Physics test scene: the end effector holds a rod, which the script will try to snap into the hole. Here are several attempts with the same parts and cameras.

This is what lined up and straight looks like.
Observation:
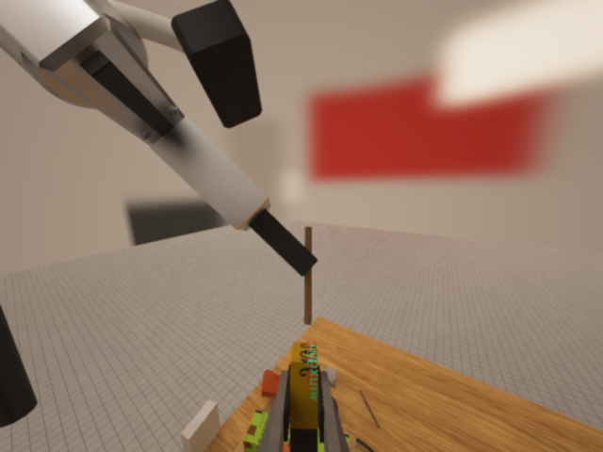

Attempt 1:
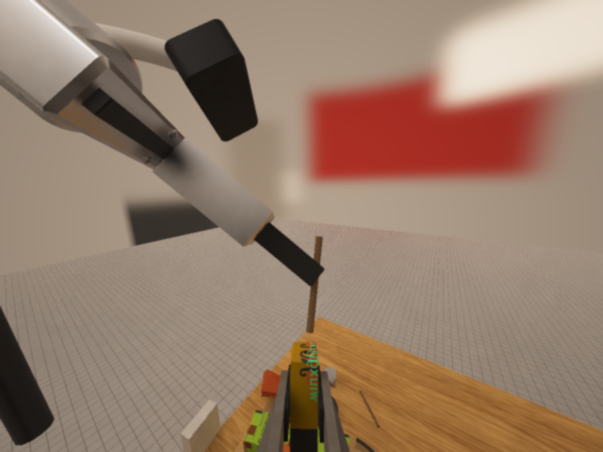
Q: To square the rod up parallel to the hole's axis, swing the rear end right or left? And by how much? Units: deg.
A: 5.6 degrees left
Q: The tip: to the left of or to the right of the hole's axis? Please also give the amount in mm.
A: 1.2 mm right
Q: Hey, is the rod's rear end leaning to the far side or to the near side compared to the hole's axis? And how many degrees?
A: 1.4 degrees to the far side
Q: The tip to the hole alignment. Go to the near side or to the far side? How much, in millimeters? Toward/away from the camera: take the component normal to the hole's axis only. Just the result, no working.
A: 1.7 mm to the near side
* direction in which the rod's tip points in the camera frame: [-0.11, 0.99, -0.07]

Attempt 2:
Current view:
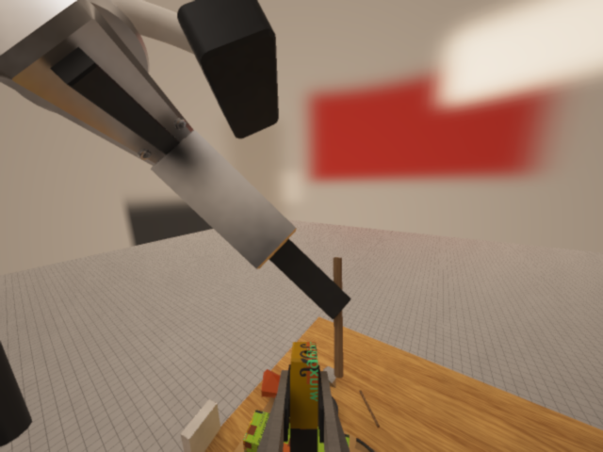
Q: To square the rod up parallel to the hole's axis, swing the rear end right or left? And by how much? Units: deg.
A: 0.4 degrees right
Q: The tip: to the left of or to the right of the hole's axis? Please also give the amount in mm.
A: 17.7 mm right
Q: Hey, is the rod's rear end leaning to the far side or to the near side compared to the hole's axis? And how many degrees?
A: 2.6 degrees to the far side
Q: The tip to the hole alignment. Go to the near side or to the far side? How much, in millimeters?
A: 19.2 mm to the far side
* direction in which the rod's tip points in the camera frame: [0.00, 1.00, -0.09]

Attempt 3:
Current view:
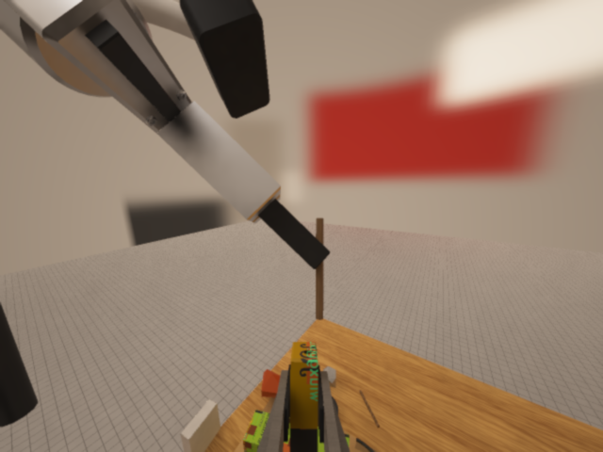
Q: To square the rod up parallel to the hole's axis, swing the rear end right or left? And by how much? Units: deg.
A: 0.0 degrees
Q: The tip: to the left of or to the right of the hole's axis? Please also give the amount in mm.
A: 7.2 mm right
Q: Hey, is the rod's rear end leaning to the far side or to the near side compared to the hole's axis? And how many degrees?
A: 0.0 degrees
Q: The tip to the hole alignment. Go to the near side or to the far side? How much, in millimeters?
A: 4.5 mm to the far side
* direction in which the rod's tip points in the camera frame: [-0.01, 1.00, -0.05]

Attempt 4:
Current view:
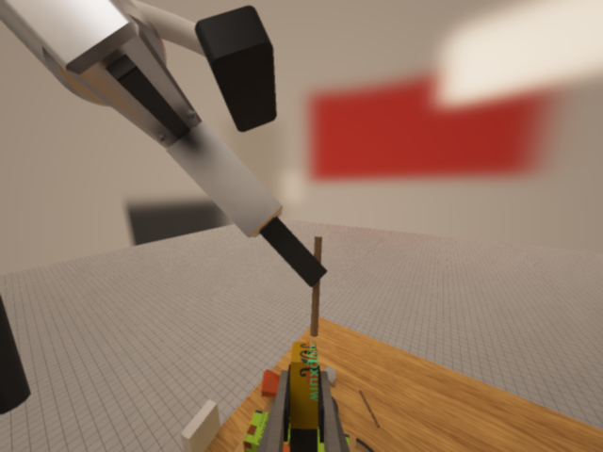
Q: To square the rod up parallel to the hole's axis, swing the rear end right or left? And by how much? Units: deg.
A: 2.4 degrees left
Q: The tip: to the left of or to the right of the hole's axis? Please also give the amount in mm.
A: 3.9 mm right
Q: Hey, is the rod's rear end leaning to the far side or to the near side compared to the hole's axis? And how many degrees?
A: 1.3 degrees to the far side
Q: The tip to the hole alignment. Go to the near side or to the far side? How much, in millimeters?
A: 1.9 mm to the far side
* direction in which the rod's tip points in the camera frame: [-0.05, 1.00, -0.07]

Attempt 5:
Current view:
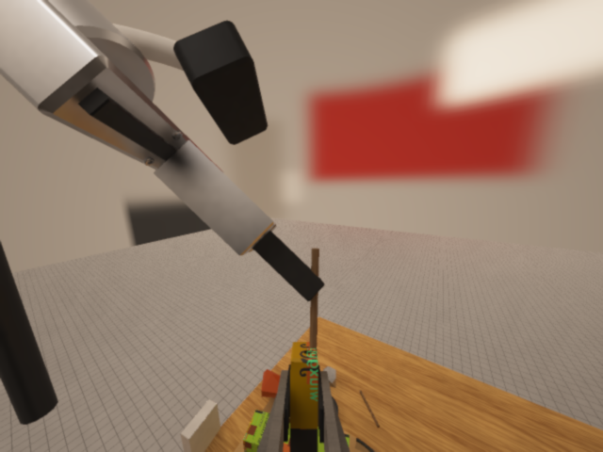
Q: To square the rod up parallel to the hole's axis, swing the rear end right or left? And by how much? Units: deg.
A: 1.0 degrees left
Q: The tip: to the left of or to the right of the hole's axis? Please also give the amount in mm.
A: 3.4 mm right
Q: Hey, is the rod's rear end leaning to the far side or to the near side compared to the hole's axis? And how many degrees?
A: 4.3 degrees to the near side
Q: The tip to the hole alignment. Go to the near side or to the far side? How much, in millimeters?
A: 0.9 mm to the far side
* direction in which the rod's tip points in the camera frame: [-0.02, 1.00, 0.03]

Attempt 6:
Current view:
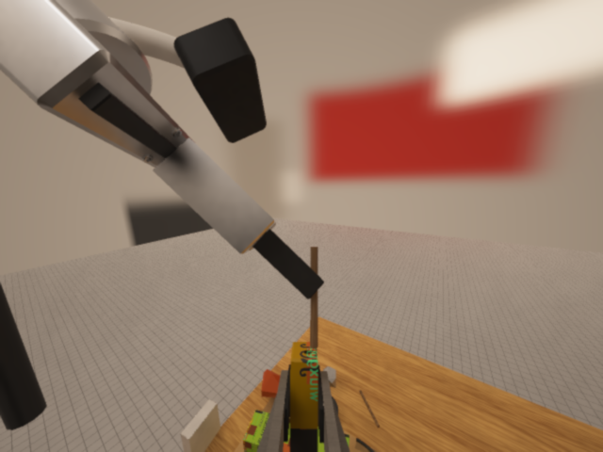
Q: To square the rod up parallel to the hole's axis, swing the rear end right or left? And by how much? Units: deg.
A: 0.0 degrees
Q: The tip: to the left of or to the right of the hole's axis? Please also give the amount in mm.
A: 3.9 mm right
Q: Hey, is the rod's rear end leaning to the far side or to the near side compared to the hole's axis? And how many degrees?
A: 0.2 degrees to the far side
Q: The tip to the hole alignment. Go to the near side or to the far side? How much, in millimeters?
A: 3.1 mm to the far side
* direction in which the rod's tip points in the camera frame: [-0.01, 1.00, -0.05]

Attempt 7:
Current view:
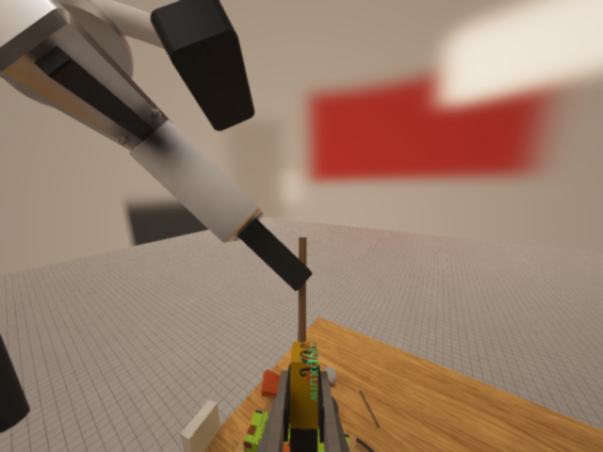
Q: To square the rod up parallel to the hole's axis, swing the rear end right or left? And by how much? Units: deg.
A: 0.0 degrees
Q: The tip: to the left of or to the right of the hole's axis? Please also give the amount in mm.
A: 3.5 mm left
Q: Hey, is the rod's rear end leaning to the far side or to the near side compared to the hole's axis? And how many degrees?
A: 0.0 degrees
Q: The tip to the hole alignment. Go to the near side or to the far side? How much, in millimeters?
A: 8.1 mm to the far side
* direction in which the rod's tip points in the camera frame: [-0.01, 1.00, -0.05]
